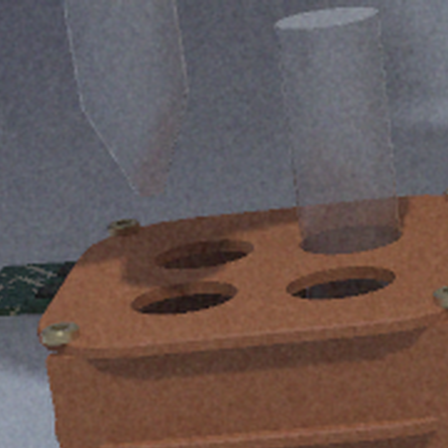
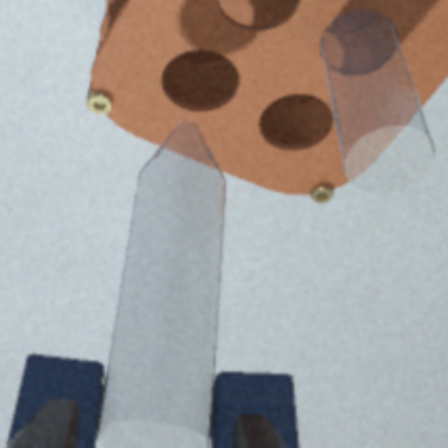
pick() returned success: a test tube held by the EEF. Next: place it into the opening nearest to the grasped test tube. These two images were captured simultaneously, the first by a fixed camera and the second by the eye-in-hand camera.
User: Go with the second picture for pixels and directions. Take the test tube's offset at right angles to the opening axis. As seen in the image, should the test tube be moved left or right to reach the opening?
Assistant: Right

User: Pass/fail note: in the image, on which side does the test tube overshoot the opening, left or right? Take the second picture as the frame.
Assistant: Left

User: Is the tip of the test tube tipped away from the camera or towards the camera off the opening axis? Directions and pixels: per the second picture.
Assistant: Towards

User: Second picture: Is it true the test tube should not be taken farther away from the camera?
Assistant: No

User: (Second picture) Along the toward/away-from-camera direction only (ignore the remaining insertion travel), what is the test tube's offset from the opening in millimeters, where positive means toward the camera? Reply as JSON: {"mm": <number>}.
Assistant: {"mm": 1.4}

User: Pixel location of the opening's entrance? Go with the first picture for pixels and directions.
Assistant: (183, 297)

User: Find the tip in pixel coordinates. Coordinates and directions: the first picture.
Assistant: (150, 192)

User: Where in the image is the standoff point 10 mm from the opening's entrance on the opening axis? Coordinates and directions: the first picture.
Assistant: (174, 230)

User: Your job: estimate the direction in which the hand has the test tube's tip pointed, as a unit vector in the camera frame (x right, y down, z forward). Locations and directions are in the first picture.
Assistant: [0.15, 0.86, 0.48]

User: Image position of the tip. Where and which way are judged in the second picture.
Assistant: (187, 127)

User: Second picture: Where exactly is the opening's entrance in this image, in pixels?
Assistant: (200, 81)

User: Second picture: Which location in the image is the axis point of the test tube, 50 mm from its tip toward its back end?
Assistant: (160, 377)

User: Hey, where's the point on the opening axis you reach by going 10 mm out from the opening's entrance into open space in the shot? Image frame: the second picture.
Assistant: (199, 113)

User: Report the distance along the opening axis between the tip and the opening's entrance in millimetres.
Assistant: 15.7 mm

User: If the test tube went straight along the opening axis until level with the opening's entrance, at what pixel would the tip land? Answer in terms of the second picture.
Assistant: (189, 75)

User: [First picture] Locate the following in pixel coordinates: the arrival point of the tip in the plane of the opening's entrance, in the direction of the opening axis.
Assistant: (166, 299)

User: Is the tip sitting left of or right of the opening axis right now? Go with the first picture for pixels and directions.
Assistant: Left

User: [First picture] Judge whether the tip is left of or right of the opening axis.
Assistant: Left
